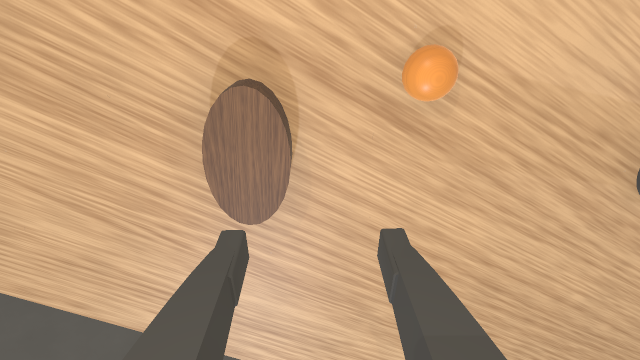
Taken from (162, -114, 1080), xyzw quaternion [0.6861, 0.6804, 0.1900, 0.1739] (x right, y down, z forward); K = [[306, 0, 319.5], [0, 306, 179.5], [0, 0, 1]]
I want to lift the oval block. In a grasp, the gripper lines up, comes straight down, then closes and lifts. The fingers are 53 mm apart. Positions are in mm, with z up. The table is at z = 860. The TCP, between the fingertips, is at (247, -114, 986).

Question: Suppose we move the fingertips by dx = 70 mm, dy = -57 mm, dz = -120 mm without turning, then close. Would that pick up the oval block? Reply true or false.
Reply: false

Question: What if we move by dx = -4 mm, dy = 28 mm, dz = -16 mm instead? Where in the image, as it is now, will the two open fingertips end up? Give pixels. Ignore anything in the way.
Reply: (316, 211) and (434, 210)

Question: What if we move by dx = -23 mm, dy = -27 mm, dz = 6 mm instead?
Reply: (160, 206) and (312, 205)

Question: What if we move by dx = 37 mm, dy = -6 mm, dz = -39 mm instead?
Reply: (256, 247) and (348, 246)

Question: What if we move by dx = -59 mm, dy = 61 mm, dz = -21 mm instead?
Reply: (403, 82) and (543, 82)
